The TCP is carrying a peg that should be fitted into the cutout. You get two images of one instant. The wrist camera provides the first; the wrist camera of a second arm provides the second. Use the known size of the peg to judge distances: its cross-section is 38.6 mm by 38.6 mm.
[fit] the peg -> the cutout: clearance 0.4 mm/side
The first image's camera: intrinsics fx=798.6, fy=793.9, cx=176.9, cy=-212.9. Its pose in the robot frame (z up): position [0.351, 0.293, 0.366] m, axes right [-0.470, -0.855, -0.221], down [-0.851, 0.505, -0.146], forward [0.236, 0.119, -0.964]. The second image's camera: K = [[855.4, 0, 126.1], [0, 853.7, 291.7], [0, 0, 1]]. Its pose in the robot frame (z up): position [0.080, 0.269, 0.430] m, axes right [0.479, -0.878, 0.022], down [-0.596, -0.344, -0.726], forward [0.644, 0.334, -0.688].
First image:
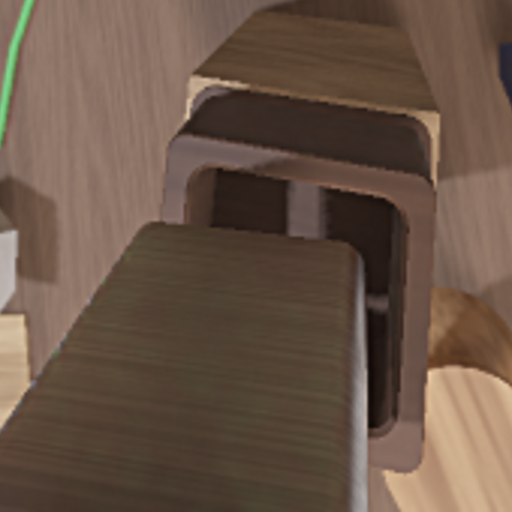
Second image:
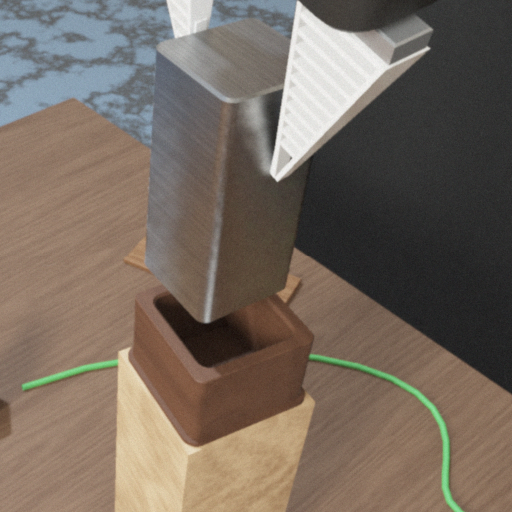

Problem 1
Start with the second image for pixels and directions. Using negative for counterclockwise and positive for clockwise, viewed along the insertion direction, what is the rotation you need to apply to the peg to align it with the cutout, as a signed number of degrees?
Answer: +5°
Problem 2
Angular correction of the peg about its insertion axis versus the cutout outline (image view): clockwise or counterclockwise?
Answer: clockwise
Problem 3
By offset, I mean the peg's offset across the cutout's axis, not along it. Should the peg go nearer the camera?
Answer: Yes
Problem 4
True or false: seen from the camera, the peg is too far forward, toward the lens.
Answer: False
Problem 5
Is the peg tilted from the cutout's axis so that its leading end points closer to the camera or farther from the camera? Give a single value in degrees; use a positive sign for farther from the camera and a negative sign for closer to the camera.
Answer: 0
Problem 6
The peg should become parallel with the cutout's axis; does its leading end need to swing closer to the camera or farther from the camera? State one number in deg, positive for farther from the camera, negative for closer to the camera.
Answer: 0
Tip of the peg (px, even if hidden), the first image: (245, 354)
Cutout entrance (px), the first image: (287, 295)
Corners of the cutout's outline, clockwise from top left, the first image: (193, 164), (404, 202), (391, 438), (173, 384)
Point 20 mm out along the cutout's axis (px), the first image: (276, 353)
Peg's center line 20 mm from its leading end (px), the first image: (226, 430)
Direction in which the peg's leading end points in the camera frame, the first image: [0.22, 0.15, 0.96]
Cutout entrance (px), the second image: (223, 316)
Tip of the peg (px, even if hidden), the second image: (214, 275)
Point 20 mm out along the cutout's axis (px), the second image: (228, 276)
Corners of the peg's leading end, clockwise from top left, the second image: (143, 263), (225, 231), (286, 288), (201, 325)
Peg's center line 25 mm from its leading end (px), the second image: (221, 221)
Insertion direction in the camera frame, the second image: [-0.02, 0.73, 0.69]
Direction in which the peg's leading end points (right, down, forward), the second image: [-0.03, 0.73, 0.69]
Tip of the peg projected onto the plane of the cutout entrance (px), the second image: (210, 309)
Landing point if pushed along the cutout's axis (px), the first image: (258, 304)
